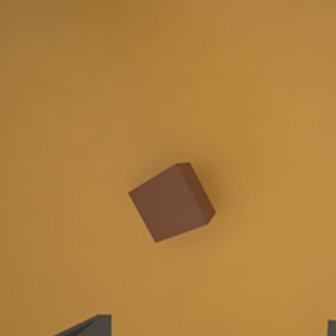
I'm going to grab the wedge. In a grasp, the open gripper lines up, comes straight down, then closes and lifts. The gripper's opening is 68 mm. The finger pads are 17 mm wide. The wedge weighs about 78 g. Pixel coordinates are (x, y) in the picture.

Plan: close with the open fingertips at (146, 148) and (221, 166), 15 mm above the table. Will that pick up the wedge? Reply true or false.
false
